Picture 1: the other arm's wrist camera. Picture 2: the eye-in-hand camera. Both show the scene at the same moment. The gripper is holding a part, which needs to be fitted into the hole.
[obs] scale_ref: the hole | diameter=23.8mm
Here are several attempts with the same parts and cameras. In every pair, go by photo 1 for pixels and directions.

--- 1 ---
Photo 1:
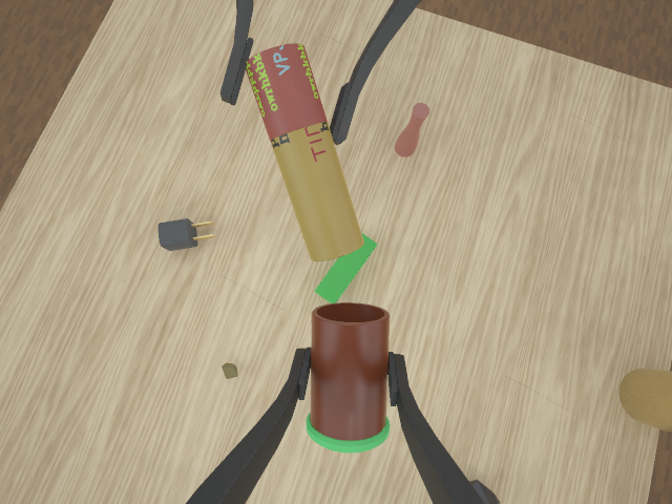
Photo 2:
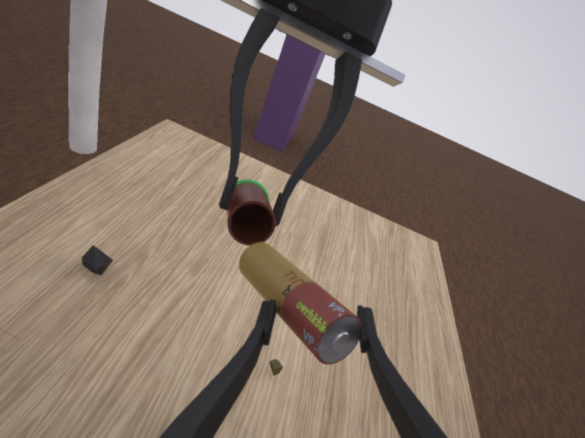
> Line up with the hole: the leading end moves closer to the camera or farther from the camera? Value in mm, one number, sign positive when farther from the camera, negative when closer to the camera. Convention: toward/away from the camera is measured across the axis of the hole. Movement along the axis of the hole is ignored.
-11.9
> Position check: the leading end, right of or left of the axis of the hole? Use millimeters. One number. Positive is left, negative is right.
5.2
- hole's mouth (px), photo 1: (350, 312)
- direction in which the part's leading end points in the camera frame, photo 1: [0.30, 0.92, 0.23]

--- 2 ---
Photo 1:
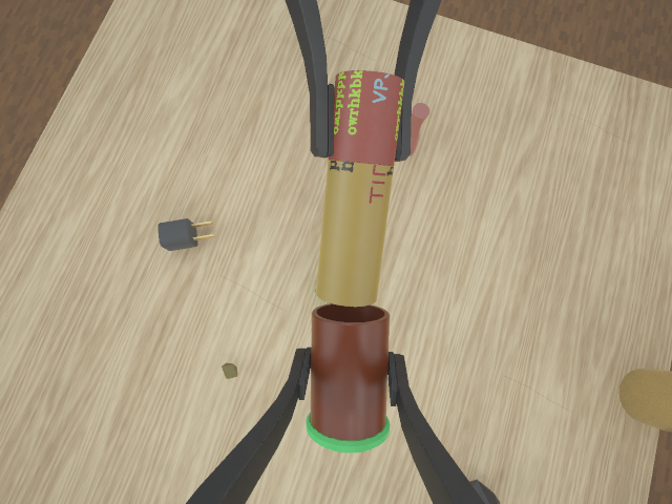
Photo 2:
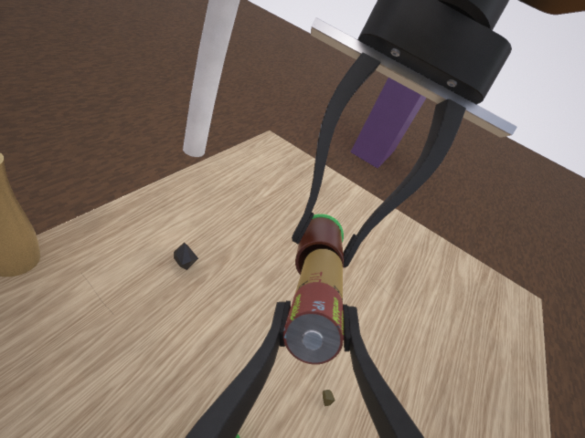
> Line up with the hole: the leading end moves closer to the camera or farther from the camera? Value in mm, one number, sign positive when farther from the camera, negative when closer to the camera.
1.8
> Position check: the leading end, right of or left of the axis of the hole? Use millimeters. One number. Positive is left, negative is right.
1.6
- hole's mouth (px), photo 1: (350, 312)
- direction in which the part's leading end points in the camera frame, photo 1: [-0.10, 0.97, 0.22]

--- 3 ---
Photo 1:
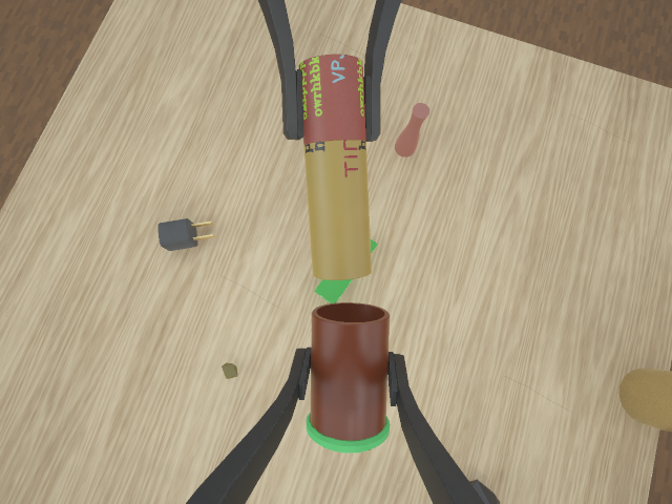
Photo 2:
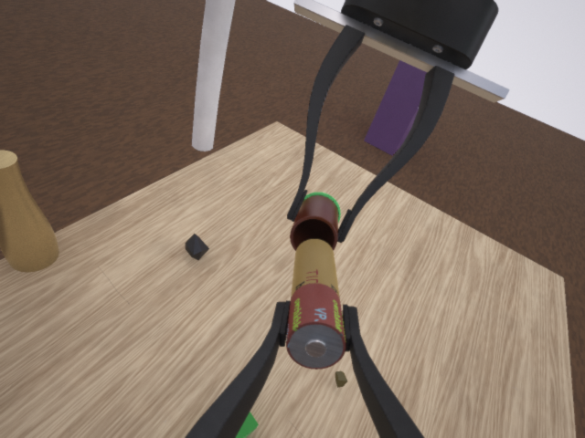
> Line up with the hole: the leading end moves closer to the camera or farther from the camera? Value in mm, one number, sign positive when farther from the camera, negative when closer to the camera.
-3.9
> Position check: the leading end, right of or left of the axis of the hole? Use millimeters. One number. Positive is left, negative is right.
3.3
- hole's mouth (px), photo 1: (350, 312)
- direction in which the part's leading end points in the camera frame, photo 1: [0.06, 0.98, 0.17]

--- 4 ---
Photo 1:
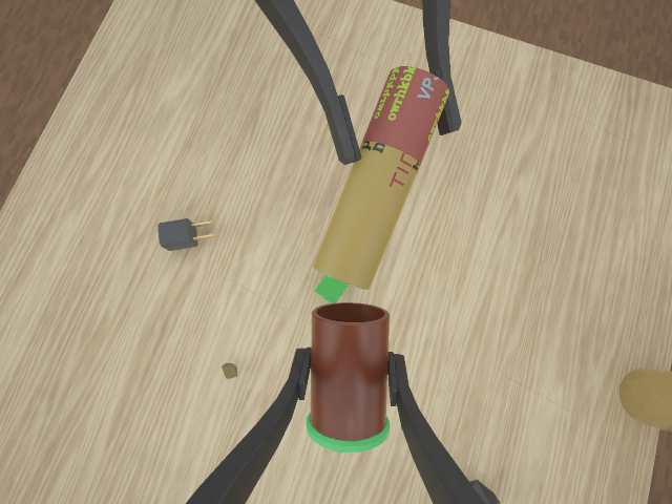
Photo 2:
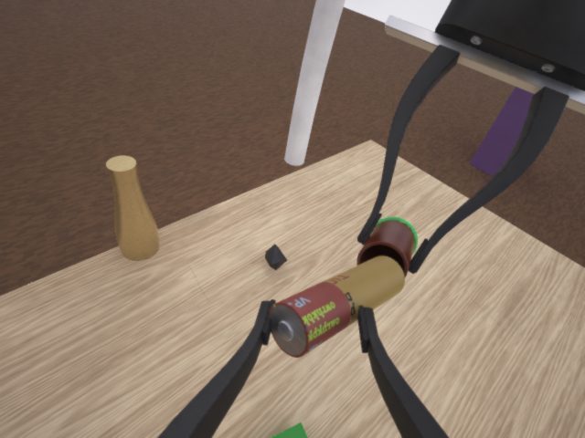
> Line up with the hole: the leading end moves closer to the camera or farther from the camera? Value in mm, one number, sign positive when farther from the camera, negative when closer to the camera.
1.9
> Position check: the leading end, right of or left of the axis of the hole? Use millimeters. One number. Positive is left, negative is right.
3.7
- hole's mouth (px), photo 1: (350, 312)
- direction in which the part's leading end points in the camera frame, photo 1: [-0.37, 0.93, 0.05]
